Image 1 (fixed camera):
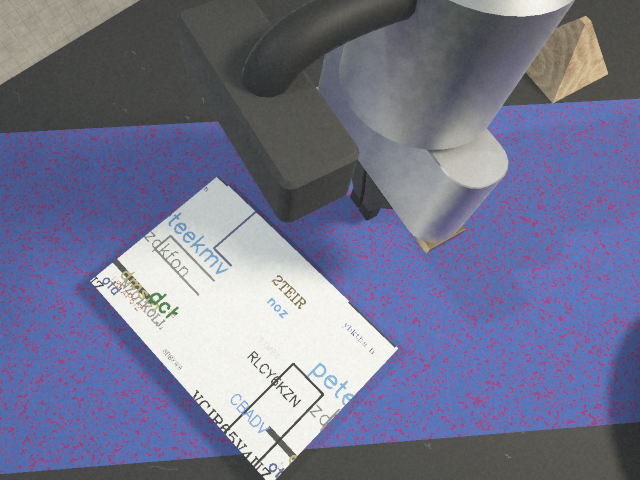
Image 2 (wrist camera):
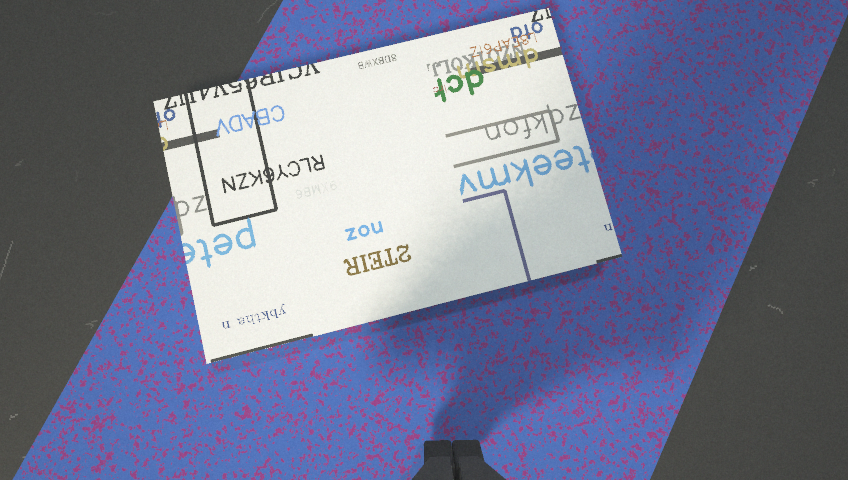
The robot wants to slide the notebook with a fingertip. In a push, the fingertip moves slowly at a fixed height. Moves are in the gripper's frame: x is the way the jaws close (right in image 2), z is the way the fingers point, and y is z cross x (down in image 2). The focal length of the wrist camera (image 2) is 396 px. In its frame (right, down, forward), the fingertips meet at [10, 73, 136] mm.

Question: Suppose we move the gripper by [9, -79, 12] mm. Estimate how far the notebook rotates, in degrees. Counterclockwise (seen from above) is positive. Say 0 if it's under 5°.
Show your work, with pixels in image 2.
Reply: The push goes from [451, 451] to [473, 221].
In image 2, it goes mostly up.
The center of mass is at [386, 182].
The push's line passes right of the center of mass.
Pushing up, right of the center of mass, turns it counterclockwise.
Answer: 16
